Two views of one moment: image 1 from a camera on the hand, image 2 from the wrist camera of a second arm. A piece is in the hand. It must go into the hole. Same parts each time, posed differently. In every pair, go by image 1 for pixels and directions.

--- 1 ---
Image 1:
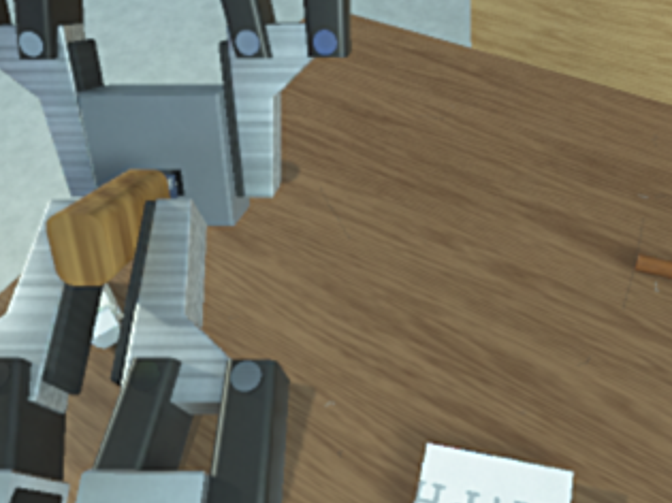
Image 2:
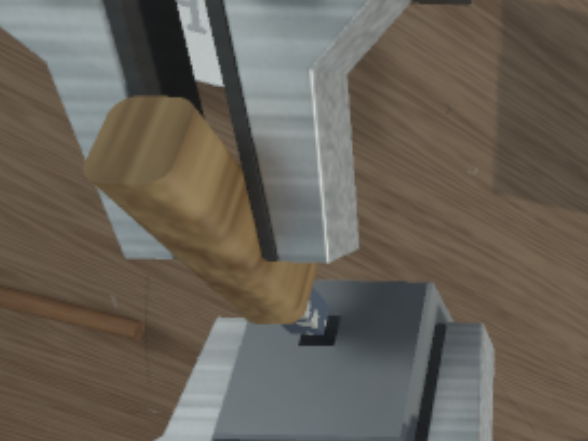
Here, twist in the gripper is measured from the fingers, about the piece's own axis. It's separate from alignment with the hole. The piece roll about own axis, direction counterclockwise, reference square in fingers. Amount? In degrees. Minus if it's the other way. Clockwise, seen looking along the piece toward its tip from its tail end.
0
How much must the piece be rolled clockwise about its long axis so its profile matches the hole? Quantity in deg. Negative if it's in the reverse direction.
0
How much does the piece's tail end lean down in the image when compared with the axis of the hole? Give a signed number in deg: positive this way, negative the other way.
0

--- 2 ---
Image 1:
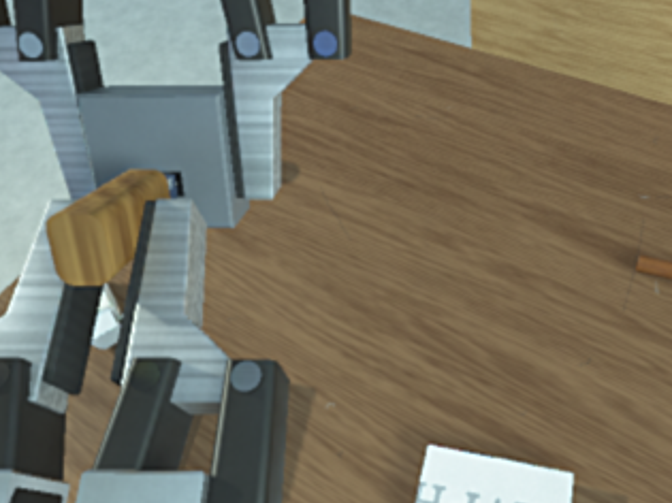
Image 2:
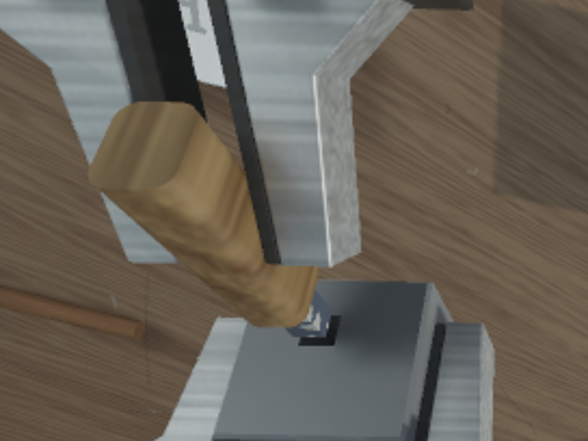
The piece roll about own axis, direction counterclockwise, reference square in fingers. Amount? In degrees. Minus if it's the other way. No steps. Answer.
0
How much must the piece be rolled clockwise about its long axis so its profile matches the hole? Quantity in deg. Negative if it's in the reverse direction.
0
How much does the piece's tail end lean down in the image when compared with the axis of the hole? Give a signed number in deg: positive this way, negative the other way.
0

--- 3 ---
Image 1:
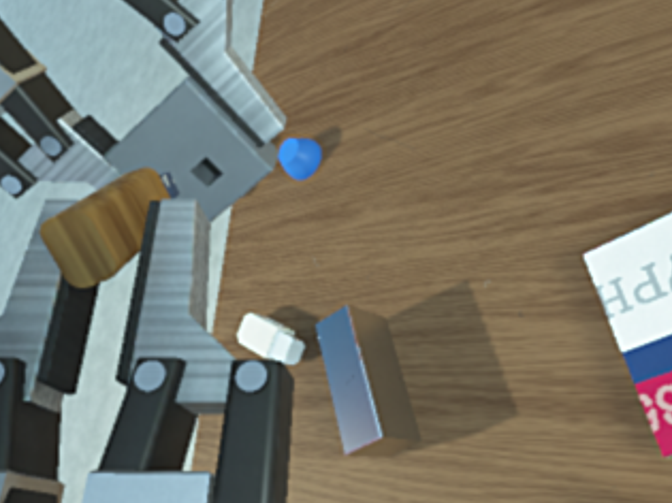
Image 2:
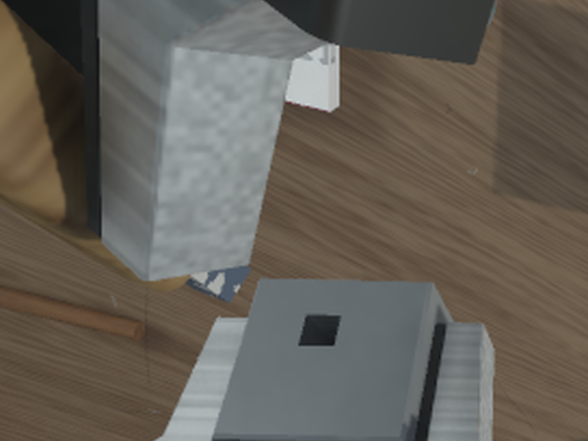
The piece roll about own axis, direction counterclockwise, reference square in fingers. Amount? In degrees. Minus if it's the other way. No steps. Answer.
19
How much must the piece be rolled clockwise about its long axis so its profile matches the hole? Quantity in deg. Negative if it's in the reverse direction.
-20
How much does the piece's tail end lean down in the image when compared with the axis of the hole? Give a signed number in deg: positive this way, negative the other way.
-4
